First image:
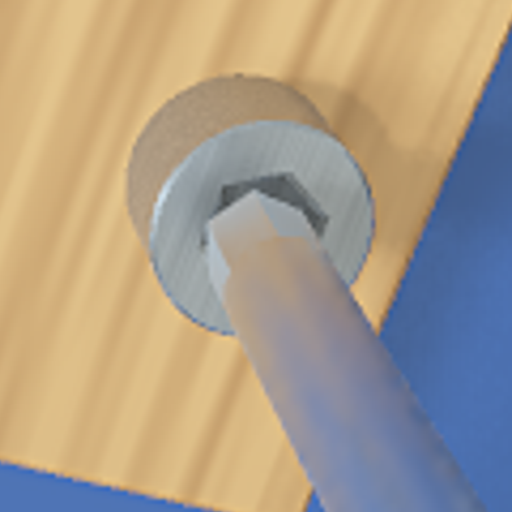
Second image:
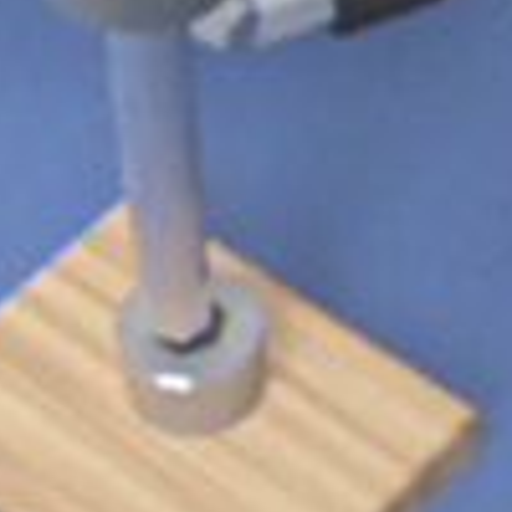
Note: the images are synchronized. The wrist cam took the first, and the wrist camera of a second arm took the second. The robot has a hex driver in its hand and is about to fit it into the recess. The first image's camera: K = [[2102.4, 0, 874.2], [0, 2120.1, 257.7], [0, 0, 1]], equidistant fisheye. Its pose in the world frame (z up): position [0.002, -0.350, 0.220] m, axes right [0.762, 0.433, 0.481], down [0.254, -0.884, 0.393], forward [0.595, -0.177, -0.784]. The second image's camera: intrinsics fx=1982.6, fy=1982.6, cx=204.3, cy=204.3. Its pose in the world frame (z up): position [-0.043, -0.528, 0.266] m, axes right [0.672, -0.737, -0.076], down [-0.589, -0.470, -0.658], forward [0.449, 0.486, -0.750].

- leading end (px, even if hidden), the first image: (253, 239)
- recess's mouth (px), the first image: (264, 233)
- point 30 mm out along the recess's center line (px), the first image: (358, 386)
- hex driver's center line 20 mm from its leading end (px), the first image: (312, 346)
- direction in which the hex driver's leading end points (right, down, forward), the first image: [-0.48, -0.42, 0.77]
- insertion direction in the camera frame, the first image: [-0.48, -0.39, 0.78]
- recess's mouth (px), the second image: (188, 322)
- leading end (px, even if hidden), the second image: (176, 317)
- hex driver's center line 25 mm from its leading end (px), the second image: (164, 195)
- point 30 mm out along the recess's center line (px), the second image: (168, 174)
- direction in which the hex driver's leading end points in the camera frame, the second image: [0.05, 0.65, 0.76]
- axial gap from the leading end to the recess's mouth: 3.0 mm
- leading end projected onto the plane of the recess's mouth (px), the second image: (178, 330)
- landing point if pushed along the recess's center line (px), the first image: (245, 226)
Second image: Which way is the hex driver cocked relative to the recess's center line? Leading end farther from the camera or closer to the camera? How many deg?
0.9° farther
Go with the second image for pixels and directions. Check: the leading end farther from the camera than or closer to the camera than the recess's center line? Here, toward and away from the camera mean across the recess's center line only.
closer
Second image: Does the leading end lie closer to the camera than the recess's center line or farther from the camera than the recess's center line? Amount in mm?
1.2 mm closer
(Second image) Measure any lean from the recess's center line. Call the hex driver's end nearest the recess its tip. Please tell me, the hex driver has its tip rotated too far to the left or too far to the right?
Too far to the left.
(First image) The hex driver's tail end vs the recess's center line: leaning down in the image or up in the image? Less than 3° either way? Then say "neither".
neither
